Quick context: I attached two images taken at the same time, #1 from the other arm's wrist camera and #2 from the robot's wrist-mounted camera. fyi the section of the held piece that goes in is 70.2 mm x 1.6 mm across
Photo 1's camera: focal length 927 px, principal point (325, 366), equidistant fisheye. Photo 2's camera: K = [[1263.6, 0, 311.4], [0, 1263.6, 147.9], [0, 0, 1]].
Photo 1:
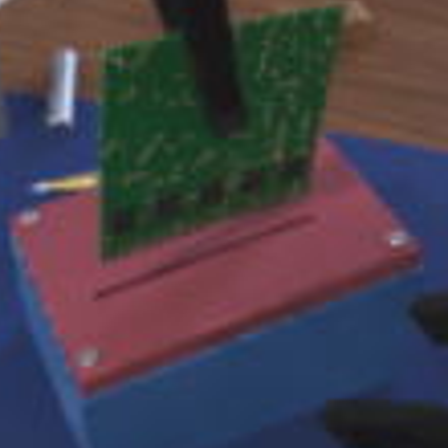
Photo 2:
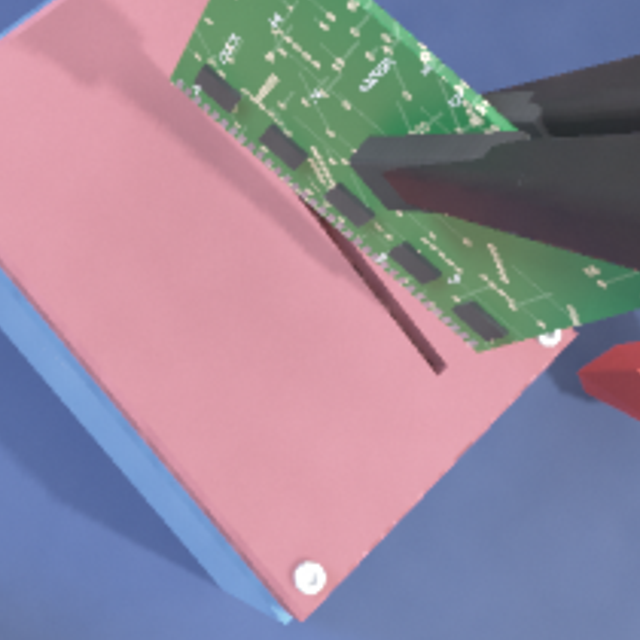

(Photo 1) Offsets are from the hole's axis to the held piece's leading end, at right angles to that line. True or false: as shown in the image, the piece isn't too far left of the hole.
True
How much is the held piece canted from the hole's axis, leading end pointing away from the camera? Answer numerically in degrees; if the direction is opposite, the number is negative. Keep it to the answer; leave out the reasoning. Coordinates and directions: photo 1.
-3
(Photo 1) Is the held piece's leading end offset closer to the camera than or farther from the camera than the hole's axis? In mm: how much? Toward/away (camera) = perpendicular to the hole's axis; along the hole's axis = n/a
3 mm farther
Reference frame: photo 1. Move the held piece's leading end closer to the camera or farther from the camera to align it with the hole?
Closer
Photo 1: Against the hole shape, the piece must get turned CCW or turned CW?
CW
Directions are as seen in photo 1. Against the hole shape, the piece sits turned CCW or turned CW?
CCW
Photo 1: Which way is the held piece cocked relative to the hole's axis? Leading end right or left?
Left
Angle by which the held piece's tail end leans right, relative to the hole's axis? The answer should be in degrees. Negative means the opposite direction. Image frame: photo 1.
9
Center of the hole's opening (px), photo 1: (207, 255)
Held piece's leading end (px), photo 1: (208, 227)
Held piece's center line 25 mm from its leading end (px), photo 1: (215, 158)
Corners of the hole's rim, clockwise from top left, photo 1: (93, 293), (310, 214), (315, 219), (97, 300)
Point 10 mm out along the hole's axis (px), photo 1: (204, 231)
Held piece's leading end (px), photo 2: (326, 213)
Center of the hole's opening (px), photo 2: (324, 218)
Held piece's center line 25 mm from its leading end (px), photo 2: (370, 179)
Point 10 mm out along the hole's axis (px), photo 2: (346, 214)
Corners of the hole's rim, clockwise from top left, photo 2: (194, 64), (206, 55), (447, 365), (436, 375)
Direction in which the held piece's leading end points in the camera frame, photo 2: [-0.26, 0.26, 0.93]
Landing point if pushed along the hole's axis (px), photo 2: (308, 217)
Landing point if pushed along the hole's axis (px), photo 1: (210, 248)
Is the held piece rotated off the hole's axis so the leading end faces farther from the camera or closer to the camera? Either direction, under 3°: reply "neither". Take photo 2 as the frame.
Farther
